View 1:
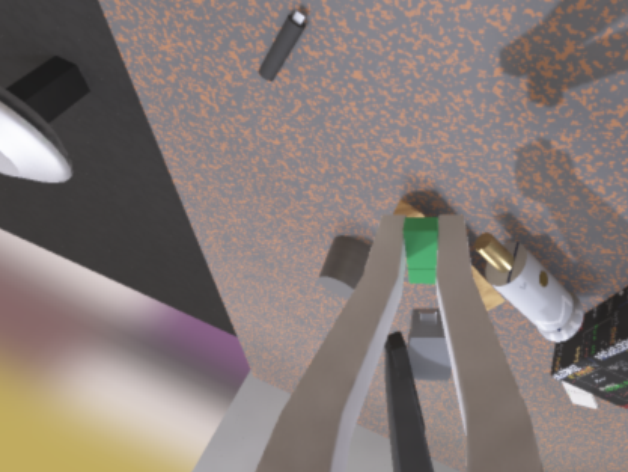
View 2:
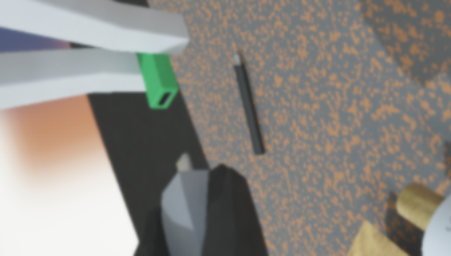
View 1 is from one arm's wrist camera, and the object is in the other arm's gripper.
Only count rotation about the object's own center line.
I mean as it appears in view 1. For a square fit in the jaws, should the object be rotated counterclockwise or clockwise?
counterclockwise
